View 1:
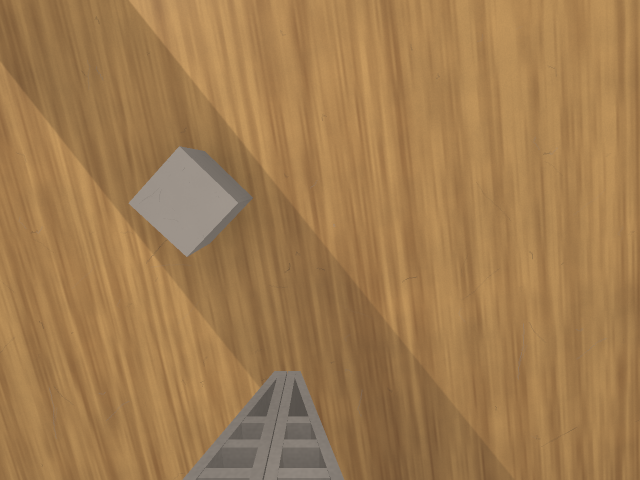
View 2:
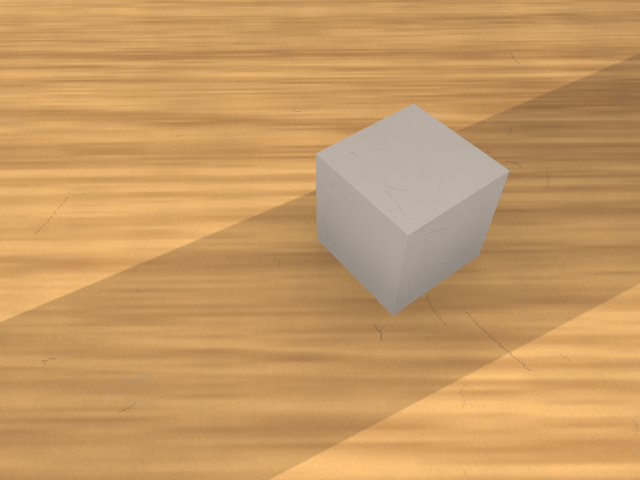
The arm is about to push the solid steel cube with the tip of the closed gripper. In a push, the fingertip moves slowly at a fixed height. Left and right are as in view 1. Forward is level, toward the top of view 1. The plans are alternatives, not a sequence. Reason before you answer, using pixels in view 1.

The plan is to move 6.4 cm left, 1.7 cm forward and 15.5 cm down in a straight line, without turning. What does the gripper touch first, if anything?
Path of the gripper's tip: (288, 391) to (212, 230)
Height above the table: 15.8 cm to 0.3 cm
After 13.5 cm, a finger hits the solid steel cube at (205, 236).
Answer: The solid steel cube

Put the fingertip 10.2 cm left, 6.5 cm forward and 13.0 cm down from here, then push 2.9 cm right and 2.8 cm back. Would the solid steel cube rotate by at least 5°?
Center of mass: (196, 200)
Path: (128, 152) to (182, 203)
Looking along the push, its line passes 0.5 cm right of the center of mass.
Pushing on the right turns it counterclockwise.
Answer: Yes

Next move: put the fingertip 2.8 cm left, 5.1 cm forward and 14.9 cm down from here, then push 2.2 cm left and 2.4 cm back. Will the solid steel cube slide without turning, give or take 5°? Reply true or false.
Center of mass: (196, 200)
Path: (265, 176) to (232, 216)
Looking along the push, its line passes 2.1 cm left of the center of mass.
Pushing on the left turns it clockwise.
Answer: false

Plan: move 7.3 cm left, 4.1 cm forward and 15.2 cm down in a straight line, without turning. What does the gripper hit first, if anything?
Path of the gripper's tip: (288, 391) to (194, 192)
Height above the table: 15.8 cm to 0.7 cm
After 13.5 cm, a finger hits the solid steel cube at (208, 203).
Answer: The solid steel cube

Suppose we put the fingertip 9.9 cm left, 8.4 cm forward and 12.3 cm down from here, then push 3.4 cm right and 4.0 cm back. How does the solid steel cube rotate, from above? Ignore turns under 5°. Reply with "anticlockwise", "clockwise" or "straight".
Center of mass: (196, 200)
Path: (122, 114) to (190, 190)
Looking along the push, its line passes 0.6 cm left of the center of mass.
Pushing on the left turns it clockwise.
Answer: clockwise

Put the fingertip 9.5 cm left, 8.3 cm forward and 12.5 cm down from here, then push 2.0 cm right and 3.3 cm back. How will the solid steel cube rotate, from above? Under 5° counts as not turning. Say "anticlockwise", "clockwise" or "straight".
Center of mass: (196, 200)
Path: (132, 117) to (173, 178)
The line of the push goes through the center of mass.
That leaves almost no lever to turn it.
Answer: straight
